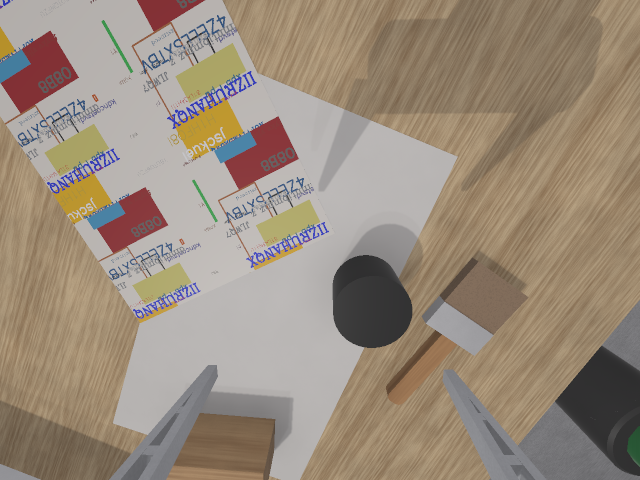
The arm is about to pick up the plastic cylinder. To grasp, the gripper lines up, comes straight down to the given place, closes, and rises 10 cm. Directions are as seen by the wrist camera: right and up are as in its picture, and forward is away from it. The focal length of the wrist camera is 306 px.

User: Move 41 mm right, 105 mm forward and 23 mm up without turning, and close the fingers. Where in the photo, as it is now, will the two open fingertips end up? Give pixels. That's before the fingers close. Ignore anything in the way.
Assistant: (309, 288) and (441, 289)

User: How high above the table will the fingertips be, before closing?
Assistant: 30 mm

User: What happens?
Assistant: It's held firmly, and lifts cleanly.

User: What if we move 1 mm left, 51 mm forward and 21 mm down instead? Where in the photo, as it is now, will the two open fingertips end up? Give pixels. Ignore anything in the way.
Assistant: (242, 369) and (410, 372)

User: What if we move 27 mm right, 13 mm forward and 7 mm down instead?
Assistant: (277, 373) and (485, 377)
